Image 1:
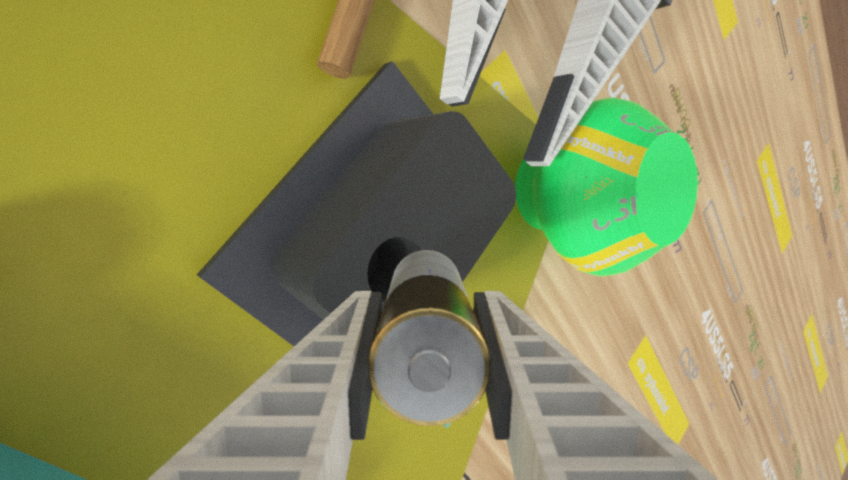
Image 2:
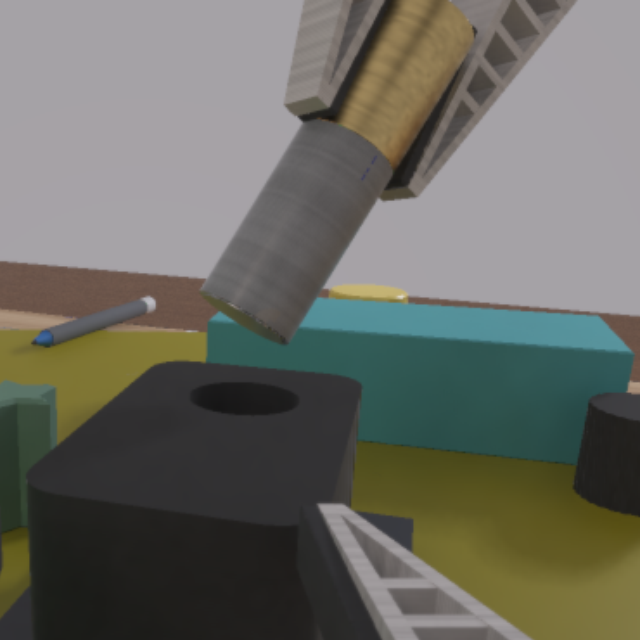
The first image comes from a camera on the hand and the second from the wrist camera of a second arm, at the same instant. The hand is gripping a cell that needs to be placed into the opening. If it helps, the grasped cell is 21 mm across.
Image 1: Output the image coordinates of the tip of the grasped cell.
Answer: (426, 283)
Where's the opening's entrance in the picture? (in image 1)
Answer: (397, 270)
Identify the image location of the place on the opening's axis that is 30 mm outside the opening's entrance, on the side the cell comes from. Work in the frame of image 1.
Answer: (453, 286)
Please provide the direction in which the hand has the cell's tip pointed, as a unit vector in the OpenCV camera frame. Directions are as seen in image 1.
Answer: [0.00, -0.12, 0.99]
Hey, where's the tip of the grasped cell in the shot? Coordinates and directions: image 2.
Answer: (242, 319)
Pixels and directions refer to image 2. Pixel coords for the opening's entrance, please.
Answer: (243, 397)
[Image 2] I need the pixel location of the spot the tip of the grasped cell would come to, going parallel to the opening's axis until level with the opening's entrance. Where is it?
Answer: (238, 395)
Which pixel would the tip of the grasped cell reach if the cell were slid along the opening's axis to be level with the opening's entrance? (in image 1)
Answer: (398, 275)
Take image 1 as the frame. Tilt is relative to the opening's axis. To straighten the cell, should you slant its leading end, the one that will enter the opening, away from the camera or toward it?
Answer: toward
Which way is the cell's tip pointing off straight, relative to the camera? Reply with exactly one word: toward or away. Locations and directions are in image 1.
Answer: away
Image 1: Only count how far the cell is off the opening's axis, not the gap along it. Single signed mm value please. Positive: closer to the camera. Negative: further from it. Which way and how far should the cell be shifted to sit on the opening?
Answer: 0.8
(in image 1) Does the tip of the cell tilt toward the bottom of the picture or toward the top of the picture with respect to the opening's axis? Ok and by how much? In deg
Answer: 11° up
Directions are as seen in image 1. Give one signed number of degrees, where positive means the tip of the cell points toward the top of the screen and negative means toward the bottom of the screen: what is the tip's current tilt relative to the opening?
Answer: 11
